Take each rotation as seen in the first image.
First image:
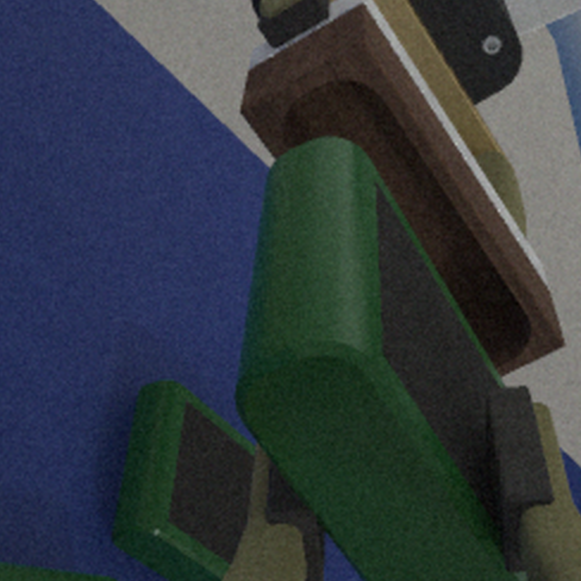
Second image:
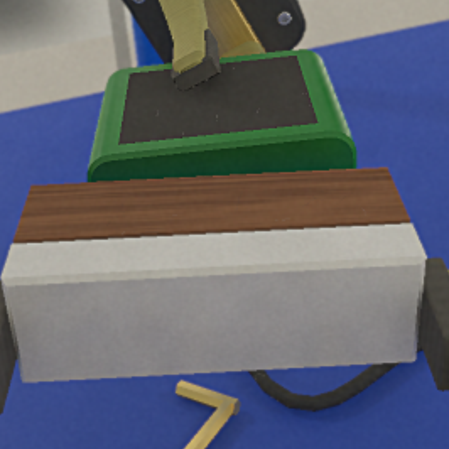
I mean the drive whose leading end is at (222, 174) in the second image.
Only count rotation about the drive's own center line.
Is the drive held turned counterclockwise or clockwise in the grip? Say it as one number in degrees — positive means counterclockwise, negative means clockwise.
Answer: 24

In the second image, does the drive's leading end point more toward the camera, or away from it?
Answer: toward
